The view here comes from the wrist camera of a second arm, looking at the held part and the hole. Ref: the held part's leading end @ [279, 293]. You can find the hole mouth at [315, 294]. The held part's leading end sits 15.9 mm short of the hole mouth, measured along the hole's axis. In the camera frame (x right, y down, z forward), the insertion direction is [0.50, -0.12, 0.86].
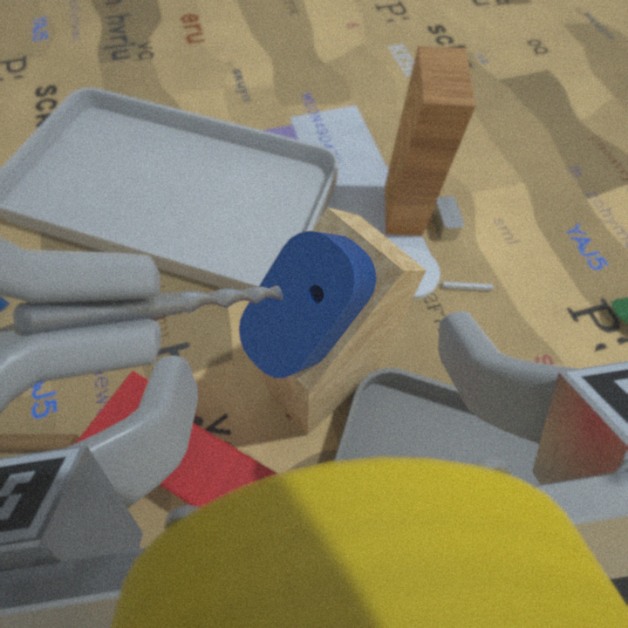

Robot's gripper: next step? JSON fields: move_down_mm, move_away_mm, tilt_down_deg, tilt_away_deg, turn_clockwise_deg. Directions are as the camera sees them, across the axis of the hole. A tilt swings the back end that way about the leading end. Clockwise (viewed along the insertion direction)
{"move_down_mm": 1.5, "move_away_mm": -1.8, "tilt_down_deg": 0, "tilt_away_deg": 0, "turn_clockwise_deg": 0}
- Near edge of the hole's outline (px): [323, 293]
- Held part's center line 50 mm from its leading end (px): [97, 311]
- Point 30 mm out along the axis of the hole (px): [251, 302]
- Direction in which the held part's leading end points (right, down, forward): [0.50, -0.12, 0.86]
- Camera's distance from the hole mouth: 12.0 cm
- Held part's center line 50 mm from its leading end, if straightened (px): [97, 311]
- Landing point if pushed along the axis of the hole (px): [309, 289]
